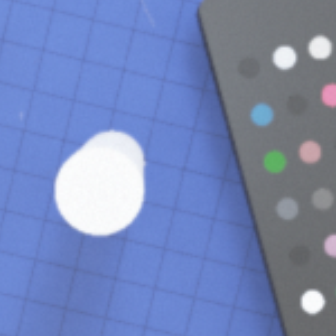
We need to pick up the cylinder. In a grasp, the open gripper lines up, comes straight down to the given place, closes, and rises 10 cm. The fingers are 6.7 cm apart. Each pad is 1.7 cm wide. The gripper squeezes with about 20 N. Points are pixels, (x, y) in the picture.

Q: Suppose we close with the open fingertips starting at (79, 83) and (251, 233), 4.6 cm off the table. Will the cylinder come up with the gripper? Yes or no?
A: No
